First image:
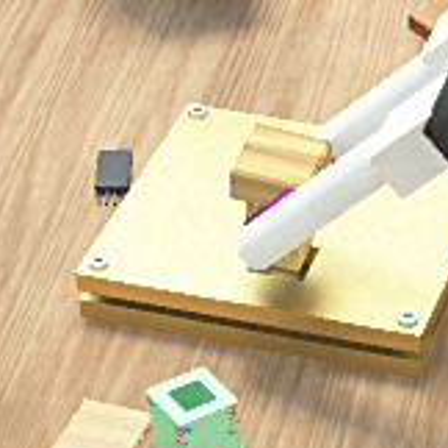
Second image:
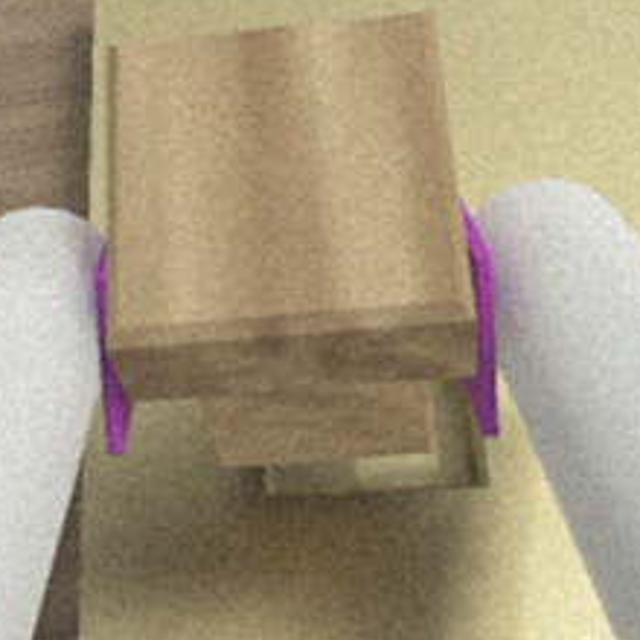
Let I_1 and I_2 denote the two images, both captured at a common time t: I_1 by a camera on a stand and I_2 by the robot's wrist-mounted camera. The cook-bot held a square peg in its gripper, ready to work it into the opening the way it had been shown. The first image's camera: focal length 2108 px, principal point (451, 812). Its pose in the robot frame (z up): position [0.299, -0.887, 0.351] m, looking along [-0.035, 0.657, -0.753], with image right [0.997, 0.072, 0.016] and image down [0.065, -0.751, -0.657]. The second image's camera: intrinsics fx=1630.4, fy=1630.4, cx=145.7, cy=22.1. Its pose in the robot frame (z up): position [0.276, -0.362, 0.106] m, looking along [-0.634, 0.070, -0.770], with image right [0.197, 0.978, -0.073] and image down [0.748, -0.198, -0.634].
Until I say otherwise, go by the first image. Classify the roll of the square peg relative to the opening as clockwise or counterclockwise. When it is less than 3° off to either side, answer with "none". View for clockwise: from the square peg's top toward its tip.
none
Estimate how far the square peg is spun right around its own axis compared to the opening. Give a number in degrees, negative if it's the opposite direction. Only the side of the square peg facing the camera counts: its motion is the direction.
0
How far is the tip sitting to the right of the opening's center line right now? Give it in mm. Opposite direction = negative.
-0.6
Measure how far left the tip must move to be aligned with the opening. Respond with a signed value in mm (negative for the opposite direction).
-0.6
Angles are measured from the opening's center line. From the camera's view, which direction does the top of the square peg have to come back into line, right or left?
Left
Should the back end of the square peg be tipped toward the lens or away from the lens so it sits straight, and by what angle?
Away from the lens, 7°
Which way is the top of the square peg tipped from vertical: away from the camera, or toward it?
toward
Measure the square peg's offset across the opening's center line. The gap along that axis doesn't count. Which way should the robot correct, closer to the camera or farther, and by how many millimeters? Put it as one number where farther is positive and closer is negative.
+4.4 mm
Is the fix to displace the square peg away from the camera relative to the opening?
Yes
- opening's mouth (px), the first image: (282, 259)
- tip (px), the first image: (280, 249)
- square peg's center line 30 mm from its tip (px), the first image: (281, 168)
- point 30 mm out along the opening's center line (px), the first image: (278, 172)
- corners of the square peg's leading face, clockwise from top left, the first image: (264, 227), (312, 239), (296, 271), (248, 259)
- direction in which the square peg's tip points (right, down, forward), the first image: [-0.08, 0.56, 0.82]
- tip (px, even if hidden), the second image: (320, 366)
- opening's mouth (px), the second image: (368, 389)
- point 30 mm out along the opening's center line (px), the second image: (381, 201)
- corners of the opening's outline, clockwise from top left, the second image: (264, 305), (455, 298), (480, 479), (274, 486)
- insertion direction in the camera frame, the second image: [0.07, 0.63, 0.77]
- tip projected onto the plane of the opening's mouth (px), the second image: (319, 400)
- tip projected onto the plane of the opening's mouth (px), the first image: (281, 267)
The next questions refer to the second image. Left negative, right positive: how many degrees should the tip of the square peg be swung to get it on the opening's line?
-5°
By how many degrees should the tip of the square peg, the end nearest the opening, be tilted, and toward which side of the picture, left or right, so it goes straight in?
5° to the left
